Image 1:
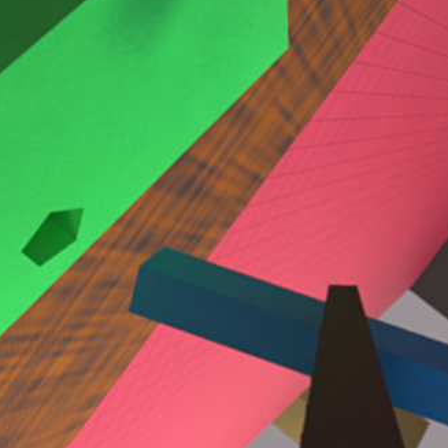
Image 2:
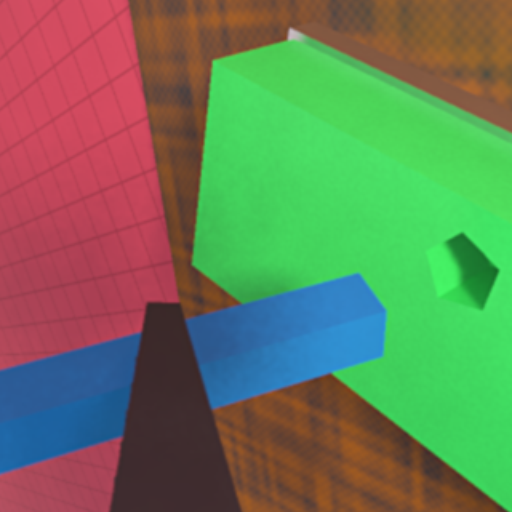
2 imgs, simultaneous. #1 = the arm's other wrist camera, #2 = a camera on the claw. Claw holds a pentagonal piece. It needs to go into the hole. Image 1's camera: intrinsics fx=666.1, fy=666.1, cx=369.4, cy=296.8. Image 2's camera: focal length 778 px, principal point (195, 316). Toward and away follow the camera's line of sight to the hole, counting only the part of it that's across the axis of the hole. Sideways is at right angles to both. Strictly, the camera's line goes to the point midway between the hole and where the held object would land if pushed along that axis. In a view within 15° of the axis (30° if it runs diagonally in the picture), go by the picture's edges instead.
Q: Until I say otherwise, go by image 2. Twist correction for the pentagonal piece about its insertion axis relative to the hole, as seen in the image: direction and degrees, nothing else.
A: clockwise 11°
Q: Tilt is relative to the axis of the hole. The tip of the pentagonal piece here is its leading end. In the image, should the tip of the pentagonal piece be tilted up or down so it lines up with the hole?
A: up
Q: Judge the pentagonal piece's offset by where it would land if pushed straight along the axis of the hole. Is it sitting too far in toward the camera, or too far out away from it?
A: Too far out away from it
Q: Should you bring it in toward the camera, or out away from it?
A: In toward the camera
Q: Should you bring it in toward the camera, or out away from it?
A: In toward the camera
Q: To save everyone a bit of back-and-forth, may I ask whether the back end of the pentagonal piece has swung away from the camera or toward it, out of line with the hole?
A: Away
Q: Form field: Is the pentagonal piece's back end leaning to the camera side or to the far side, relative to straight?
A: The back end leans 14° to the far side.
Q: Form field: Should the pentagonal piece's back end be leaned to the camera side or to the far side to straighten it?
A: The back end should be leaned 14° to the camera side.
